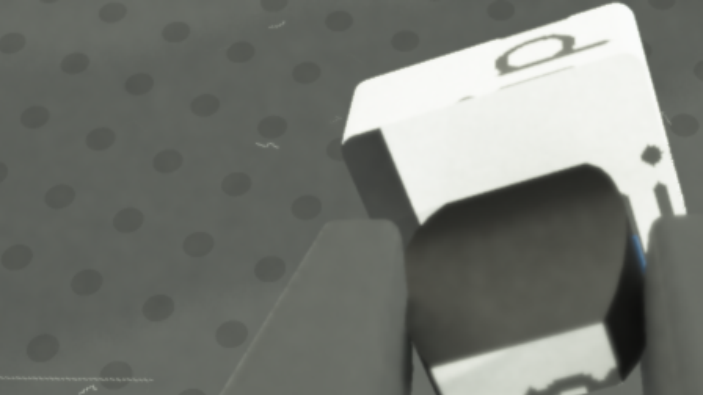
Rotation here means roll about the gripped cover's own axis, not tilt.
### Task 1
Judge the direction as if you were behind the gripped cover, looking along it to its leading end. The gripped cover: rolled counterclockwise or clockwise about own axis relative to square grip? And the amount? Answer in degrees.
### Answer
Counterclockwise, 17 degrees
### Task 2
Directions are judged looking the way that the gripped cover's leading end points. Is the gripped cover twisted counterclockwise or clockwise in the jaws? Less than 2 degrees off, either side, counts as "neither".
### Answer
Counterclockwise
